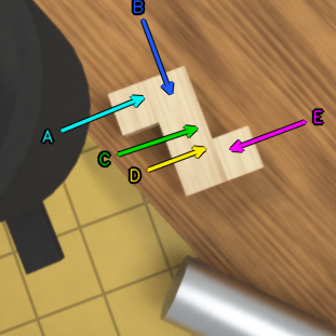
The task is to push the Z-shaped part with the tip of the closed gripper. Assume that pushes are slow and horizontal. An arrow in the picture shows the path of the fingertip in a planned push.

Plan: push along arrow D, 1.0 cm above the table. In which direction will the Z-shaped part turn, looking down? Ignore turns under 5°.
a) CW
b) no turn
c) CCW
c
